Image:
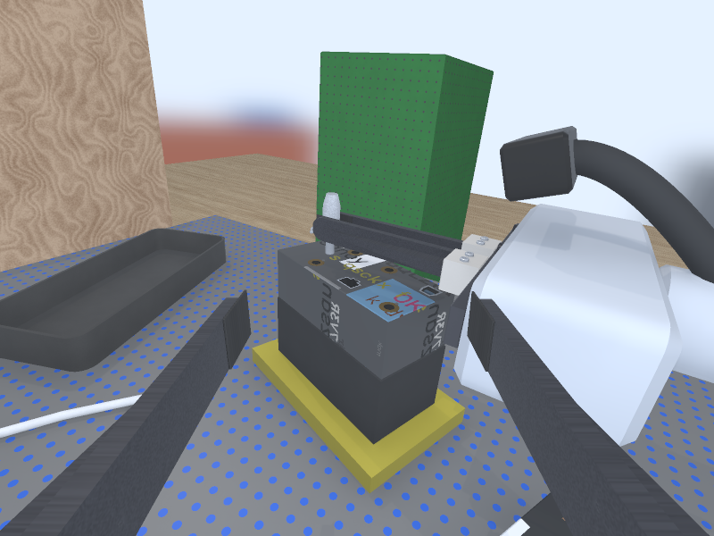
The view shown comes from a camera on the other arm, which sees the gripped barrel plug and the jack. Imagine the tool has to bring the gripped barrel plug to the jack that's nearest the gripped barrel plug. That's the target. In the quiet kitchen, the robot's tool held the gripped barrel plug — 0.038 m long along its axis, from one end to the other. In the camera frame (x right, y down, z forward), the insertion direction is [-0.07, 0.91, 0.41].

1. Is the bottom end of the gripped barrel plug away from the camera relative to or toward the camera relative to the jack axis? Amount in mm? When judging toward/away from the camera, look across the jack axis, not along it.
Toward, 5.8 mm
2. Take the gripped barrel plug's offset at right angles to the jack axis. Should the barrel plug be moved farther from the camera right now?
Yes
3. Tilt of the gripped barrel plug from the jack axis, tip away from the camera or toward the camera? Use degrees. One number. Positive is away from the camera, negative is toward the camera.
-0.1
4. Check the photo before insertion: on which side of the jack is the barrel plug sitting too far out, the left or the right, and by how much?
The right, 8.4 mm
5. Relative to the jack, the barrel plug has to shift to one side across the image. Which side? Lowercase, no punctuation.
left
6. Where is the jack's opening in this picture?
(316, 262)
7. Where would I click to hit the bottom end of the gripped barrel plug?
(329, 253)
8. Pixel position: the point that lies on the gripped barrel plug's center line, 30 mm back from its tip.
(331, 207)
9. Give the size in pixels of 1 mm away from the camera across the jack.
0.6
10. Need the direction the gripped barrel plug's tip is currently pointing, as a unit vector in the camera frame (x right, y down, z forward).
[-0.07, 0.91, 0.41]
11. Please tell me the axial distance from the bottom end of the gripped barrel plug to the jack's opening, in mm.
8.8 mm
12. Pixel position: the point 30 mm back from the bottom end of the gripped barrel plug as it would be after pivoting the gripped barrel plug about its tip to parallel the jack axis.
(331, 207)
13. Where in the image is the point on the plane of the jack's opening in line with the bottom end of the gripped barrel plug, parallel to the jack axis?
(329, 266)
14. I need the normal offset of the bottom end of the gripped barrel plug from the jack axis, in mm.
10.2 mm
